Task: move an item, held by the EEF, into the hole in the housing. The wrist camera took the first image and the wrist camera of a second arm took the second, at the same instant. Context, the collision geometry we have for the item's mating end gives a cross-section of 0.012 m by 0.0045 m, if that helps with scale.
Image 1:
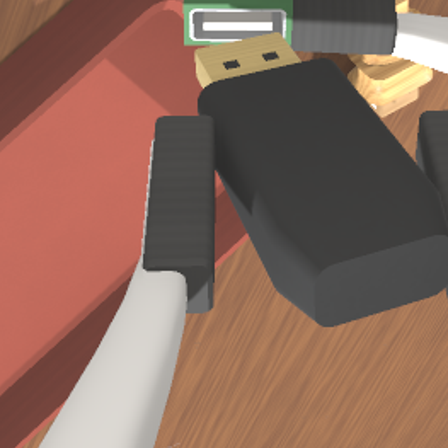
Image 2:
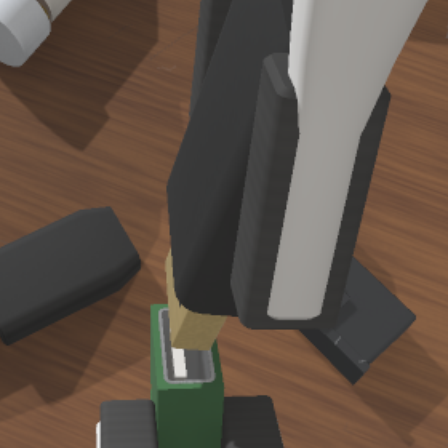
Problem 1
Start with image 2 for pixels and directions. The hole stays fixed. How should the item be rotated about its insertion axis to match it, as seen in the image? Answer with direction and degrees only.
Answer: clockwise 2 degrees
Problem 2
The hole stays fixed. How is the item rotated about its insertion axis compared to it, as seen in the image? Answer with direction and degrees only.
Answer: counterclockwise 2 degrees
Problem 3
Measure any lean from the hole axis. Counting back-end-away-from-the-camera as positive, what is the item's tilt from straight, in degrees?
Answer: -17 degrees
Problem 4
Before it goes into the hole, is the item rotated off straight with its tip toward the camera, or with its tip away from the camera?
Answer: It's rotated with its tip away from the camera.
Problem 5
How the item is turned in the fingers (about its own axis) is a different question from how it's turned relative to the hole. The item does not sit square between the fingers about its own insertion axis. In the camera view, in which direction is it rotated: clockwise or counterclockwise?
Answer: Counterclockwise
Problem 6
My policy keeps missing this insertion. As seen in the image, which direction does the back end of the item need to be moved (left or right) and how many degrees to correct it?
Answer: Left, 13 degrees
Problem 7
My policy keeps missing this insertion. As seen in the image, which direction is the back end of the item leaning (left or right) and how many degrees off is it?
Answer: Right, 13 degrees
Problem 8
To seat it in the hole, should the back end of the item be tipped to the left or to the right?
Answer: left
